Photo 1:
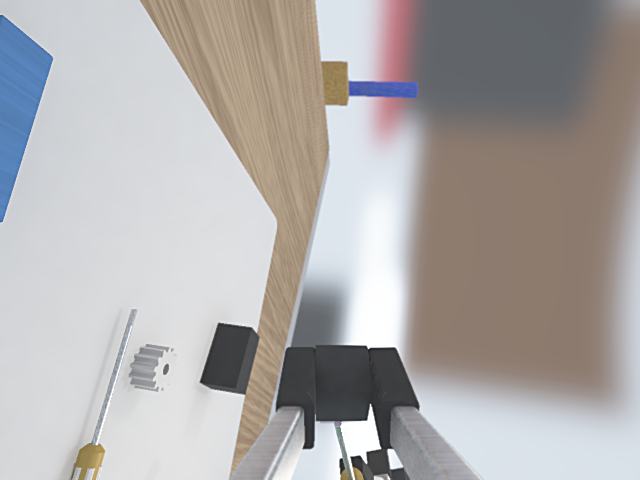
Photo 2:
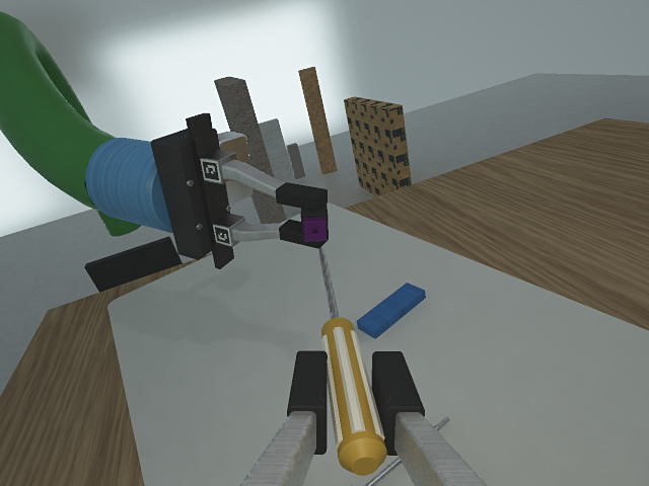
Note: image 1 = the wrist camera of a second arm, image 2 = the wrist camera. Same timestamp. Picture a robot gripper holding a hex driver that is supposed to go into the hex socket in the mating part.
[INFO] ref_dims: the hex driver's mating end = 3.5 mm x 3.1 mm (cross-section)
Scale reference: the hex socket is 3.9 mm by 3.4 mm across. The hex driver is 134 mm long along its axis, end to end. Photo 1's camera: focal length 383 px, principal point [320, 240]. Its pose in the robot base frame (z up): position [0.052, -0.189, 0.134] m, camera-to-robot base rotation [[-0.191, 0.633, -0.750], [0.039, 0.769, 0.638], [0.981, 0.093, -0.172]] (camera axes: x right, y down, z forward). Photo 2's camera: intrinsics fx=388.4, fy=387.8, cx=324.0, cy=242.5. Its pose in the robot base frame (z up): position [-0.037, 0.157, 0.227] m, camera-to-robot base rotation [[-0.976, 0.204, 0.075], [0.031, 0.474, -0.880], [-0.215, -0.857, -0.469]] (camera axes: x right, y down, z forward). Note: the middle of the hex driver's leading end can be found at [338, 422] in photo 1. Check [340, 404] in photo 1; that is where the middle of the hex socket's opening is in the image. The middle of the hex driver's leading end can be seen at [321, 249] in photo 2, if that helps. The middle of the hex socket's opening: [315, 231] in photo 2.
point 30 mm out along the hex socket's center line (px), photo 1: [337, 440]
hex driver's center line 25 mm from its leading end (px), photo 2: [325, 269]
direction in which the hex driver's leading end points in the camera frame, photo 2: [-0.09, -0.39, 0.92]
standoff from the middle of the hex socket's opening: 2.1 cm
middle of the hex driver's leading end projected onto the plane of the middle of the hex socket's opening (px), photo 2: [320, 231]
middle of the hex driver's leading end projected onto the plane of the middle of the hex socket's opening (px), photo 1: [339, 396]
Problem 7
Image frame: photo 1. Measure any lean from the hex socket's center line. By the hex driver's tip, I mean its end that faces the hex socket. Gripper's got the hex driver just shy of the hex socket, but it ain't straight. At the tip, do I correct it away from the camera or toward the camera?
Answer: Away
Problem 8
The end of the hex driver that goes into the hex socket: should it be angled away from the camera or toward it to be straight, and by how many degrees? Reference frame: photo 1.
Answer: Away from the camera, 4°
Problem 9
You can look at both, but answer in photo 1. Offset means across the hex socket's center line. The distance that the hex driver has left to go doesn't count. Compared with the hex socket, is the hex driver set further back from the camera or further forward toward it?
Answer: Further back
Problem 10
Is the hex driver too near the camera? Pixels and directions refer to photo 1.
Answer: No
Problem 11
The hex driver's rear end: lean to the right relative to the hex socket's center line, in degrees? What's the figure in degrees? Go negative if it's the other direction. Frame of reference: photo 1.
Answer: +7
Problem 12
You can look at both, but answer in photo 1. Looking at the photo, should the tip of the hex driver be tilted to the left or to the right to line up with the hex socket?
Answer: To the right.
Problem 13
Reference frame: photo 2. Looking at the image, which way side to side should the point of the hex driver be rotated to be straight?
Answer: Right
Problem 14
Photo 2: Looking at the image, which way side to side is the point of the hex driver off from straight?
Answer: Left
